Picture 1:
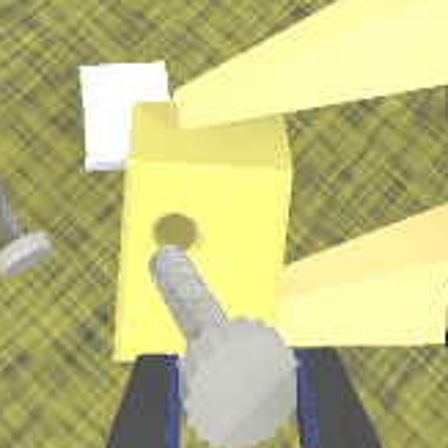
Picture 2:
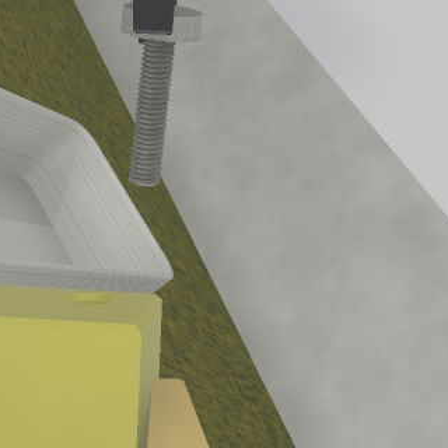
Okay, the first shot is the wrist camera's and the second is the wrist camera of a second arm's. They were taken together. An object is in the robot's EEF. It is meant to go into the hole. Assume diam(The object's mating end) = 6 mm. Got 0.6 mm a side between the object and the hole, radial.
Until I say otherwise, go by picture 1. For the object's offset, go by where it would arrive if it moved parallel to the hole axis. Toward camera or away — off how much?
9.0 mm toward the camera.
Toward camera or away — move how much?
9.0 mm away from the camera.
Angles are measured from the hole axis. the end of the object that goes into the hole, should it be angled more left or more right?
right
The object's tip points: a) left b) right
a
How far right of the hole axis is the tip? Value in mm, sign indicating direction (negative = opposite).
-0.9
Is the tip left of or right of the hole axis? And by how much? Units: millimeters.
left, 0.9 mm
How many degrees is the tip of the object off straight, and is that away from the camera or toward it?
5°, away from the camera
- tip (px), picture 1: (167, 263)
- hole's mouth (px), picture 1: (174, 237)
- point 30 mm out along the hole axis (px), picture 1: (171, 357)
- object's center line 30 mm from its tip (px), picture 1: (236, 380)
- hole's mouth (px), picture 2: (89, 298)
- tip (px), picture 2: (144, 180)
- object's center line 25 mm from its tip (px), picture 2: (158, 50)
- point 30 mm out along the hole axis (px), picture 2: (97, 133)
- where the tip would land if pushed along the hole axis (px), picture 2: (138, 299)
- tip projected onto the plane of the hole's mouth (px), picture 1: (170, 186)
